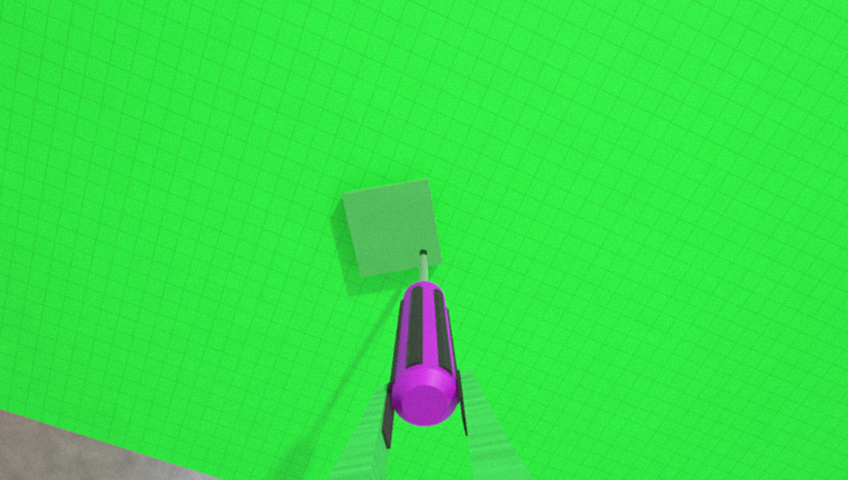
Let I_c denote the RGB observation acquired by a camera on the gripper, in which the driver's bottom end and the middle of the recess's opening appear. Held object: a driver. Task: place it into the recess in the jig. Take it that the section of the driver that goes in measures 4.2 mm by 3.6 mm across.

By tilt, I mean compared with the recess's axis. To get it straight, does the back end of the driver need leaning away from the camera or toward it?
Away from the camera

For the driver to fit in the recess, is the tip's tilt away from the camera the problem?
Yes

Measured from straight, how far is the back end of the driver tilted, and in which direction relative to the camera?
2°, toward the camera
